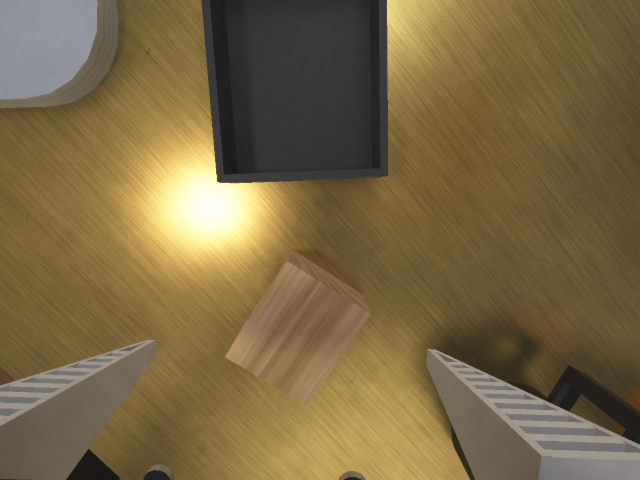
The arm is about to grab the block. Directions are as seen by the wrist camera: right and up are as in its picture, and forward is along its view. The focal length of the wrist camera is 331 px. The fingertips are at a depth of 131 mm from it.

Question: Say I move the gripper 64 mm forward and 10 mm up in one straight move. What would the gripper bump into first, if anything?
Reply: Nothing
